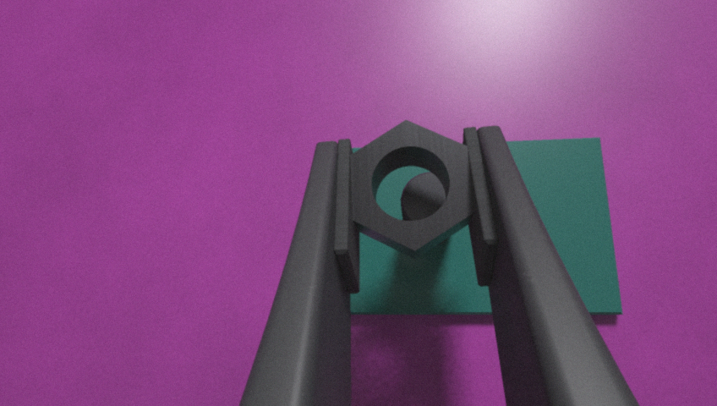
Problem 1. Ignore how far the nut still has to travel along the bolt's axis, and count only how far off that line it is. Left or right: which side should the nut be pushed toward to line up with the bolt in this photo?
right
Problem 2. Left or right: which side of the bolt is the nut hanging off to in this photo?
left
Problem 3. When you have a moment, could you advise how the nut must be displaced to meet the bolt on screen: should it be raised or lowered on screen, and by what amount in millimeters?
Raised, 1.4 mm
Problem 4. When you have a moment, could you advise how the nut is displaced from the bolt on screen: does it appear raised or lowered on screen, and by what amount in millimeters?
Lowered, 1.4 mm
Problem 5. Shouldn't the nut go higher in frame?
Yes
